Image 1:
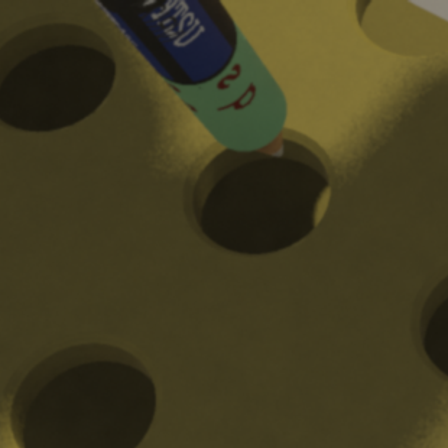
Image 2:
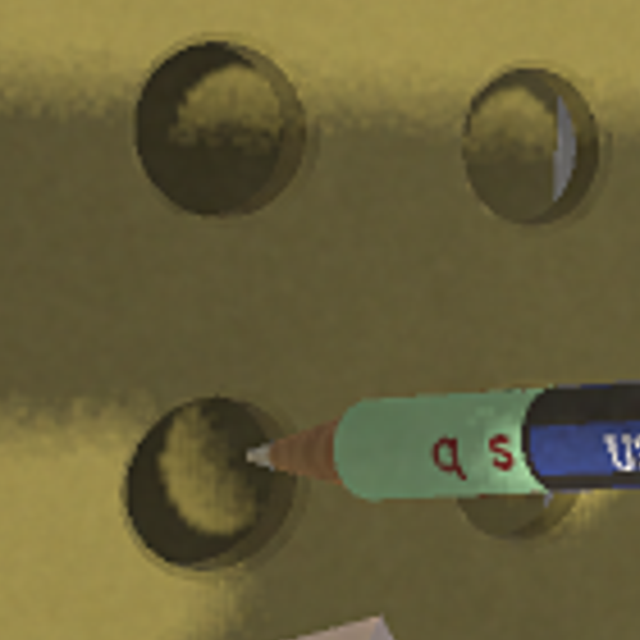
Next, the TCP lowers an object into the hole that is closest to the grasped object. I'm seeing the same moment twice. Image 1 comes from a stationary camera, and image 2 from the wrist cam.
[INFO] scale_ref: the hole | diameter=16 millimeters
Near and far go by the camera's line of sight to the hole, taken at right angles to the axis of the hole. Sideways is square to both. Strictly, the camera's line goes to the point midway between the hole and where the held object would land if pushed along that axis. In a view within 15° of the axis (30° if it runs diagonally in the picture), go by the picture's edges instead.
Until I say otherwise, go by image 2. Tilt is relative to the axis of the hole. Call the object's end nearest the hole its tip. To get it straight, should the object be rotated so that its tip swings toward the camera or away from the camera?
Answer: Away from the camera

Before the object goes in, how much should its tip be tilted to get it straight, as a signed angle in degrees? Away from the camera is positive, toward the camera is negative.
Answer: +12°

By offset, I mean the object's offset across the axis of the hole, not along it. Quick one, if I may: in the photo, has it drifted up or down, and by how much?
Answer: Up, 3 mm

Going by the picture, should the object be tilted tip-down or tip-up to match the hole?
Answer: tip-up

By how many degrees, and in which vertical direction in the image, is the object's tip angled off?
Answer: 12° down

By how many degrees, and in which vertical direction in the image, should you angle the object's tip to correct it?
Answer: 12° up

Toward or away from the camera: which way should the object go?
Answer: Away from the camera
